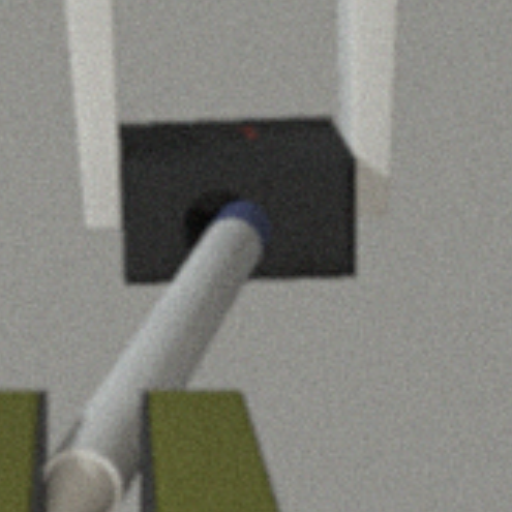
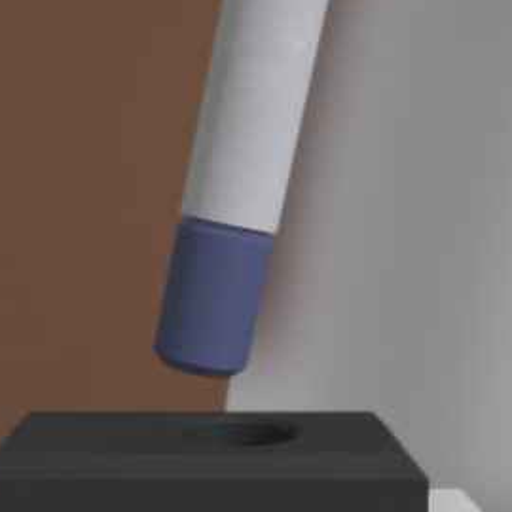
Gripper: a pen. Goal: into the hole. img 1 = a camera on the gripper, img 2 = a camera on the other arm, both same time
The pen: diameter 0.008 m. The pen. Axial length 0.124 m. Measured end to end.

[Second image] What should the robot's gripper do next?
Swing the pen's back end 11.8° to the left, pivoting on its leading end. Move the pen 3.5 mm to the right and 1.1 mm further from the camera. Then guide it straight in.
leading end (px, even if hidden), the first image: (244, 227)
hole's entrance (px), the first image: (218, 226)
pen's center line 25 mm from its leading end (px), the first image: (218, 268)
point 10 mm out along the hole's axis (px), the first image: (222, 242)
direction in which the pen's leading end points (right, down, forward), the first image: [0.21, -0.23, 0.95]
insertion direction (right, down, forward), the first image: [0.01, -0.23, 0.97]
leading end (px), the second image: (197, 368)
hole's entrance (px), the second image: (238, 430)
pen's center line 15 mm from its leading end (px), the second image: (234, 190)
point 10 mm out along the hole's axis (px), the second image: (239, 314)
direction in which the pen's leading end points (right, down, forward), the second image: [-0.20, 0.96, 0.20]
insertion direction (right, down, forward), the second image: [0.00, 0.98, 0.19]
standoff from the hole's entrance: 5.5 mm
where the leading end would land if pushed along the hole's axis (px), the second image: (197, 433)
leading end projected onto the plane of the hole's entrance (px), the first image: (242, 218)
